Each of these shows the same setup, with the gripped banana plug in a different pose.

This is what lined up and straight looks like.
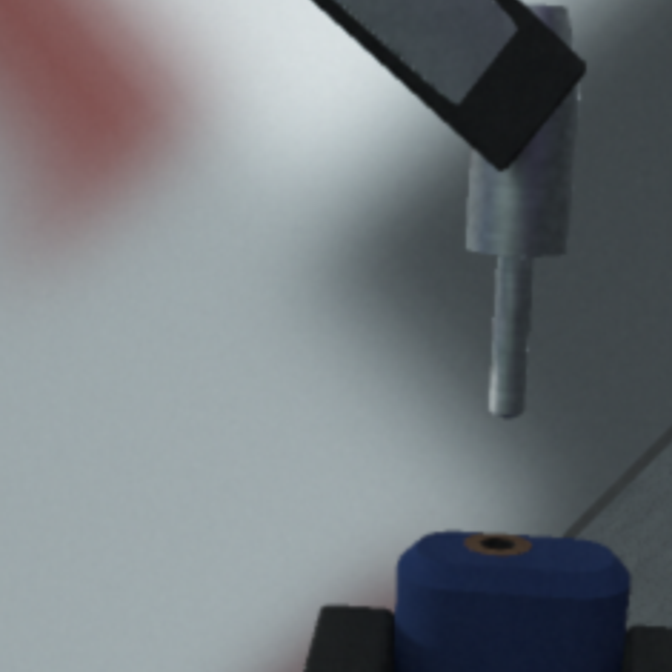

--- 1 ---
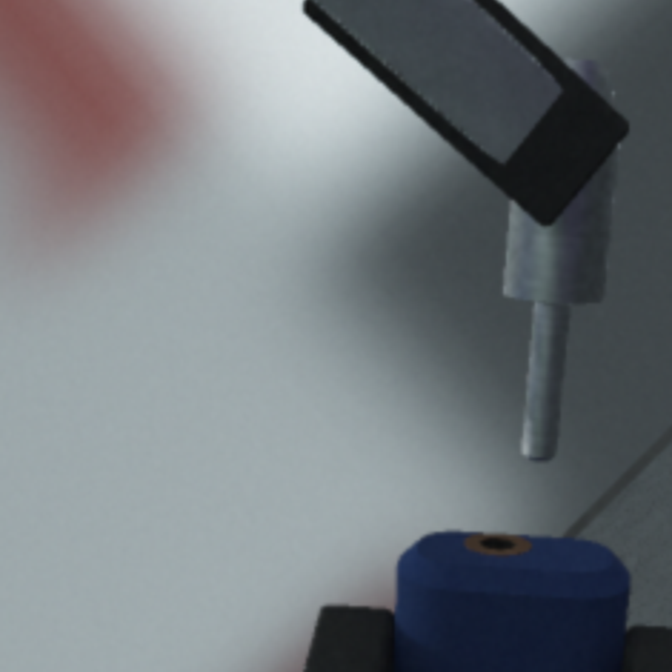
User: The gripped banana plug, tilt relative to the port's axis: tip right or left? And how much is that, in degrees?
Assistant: Left, 1 degree
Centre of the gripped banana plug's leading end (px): (538, 458)
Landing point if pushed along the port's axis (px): (532, 545)

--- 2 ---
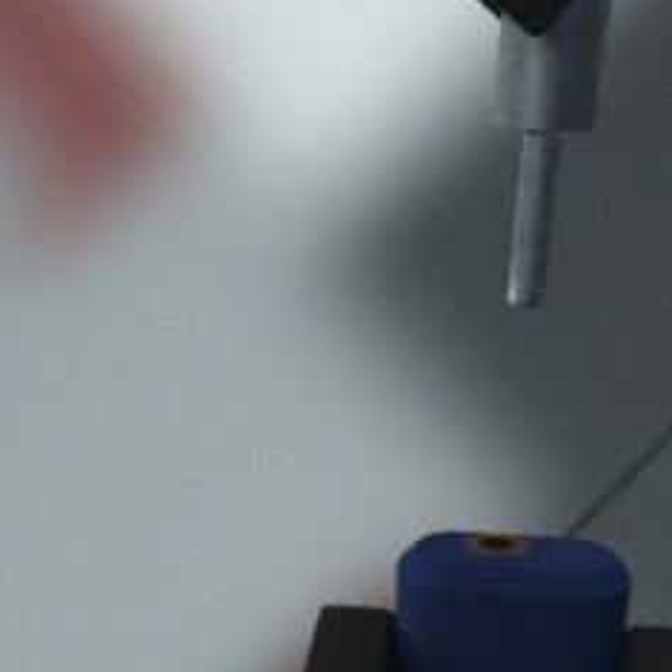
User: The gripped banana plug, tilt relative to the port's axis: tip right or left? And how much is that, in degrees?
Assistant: Left, 2 degrees
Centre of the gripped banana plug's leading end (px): (525, 306)
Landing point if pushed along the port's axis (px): (509, 545)

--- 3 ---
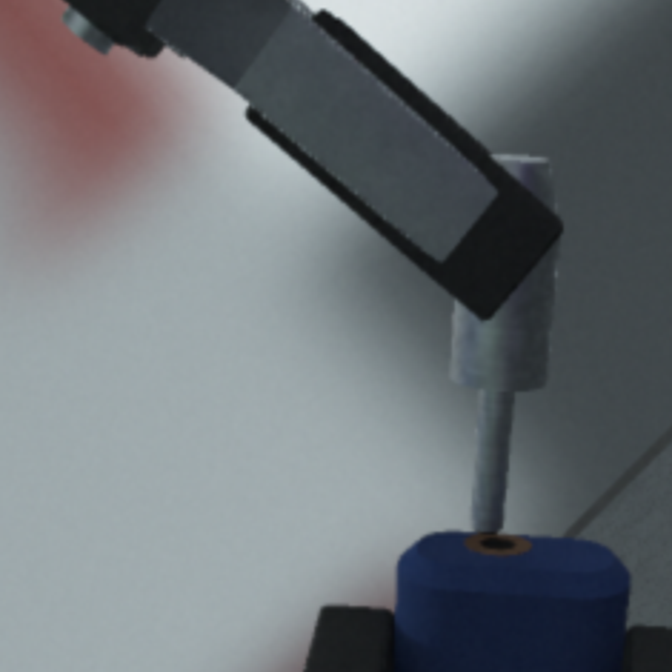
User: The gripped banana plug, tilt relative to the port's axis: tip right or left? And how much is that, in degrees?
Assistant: Left, 1 degree
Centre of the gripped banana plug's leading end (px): (486, 531)
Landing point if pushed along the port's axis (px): (485, 538)

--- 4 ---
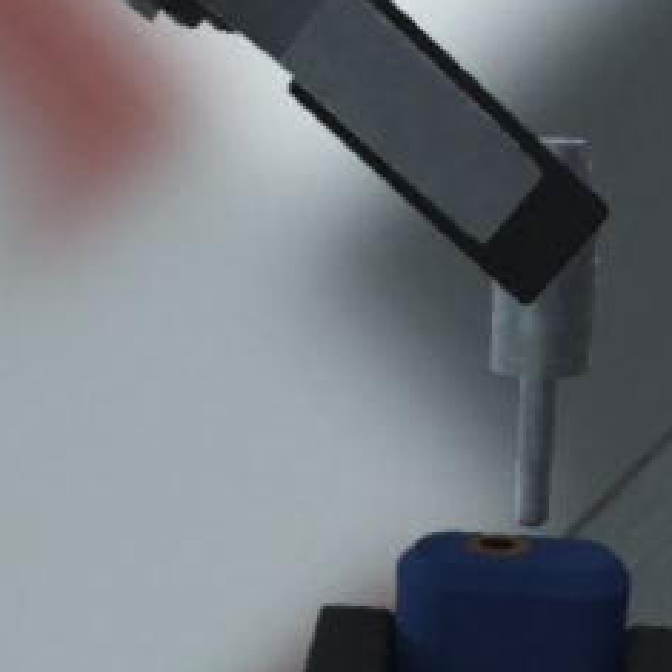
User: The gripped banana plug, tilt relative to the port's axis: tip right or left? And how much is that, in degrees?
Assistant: Right, 1 degree
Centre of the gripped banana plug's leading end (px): (530, 523)
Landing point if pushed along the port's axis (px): (529, 546)

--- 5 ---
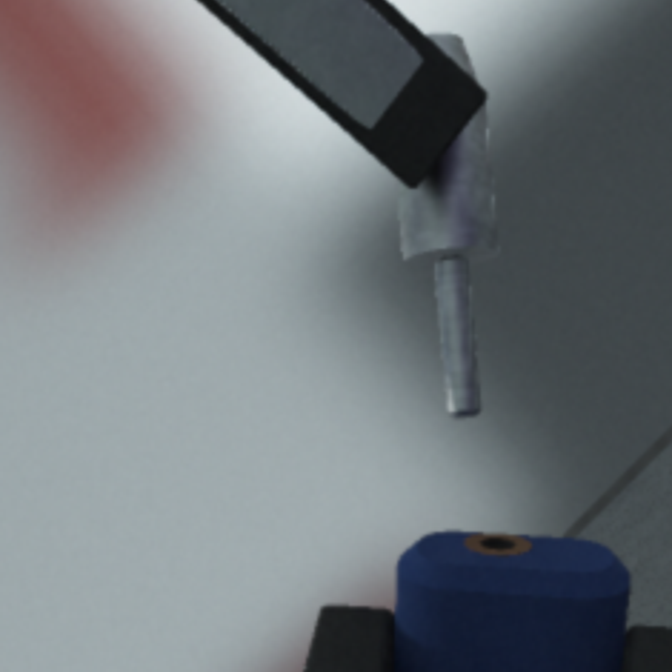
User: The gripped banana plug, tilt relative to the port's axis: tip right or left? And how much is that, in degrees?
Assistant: Right, 8 degrees
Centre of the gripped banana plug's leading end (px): (465, 417)
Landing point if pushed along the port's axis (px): (459, 534)

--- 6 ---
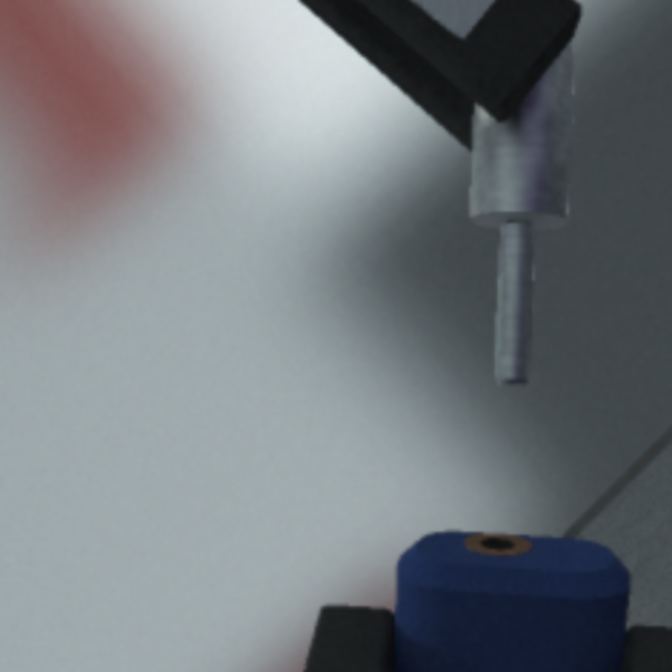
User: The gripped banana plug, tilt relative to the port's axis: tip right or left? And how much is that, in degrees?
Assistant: Right, 1 degree
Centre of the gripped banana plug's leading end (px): (511, 385)
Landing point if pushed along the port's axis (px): (501, 538)

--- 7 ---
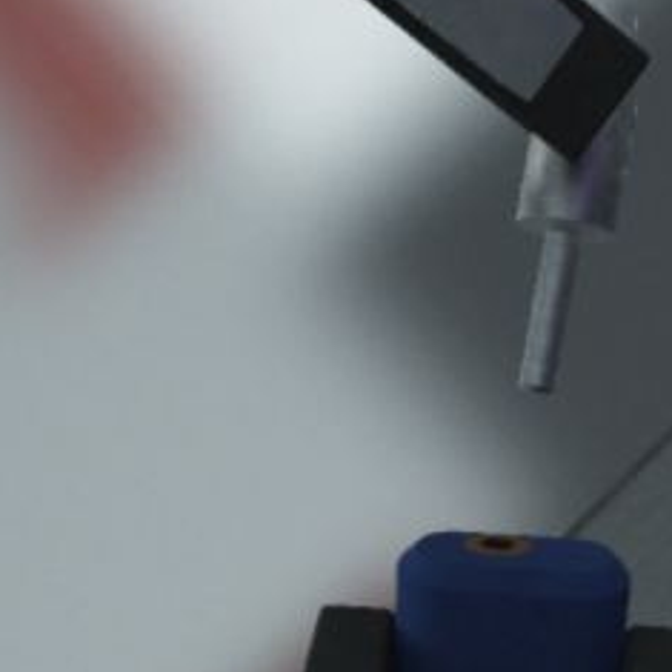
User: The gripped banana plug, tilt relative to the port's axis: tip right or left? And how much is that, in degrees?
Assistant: Left, 6 degrees
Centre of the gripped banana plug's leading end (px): (535, 393)
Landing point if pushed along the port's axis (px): (524, 545)
